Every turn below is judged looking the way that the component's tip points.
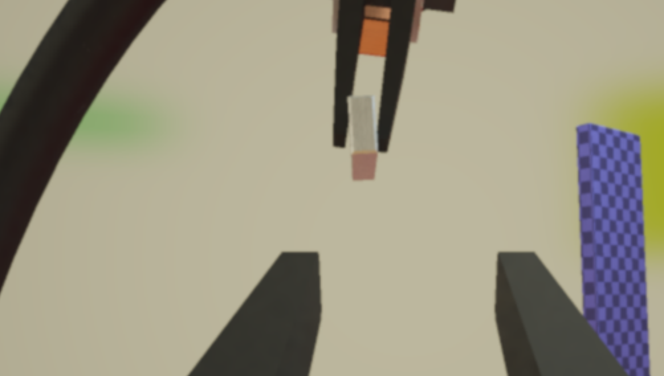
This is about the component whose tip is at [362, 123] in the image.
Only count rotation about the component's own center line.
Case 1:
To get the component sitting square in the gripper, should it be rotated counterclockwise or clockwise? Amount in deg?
counterclockwise, 10°
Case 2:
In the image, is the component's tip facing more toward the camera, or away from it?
toward
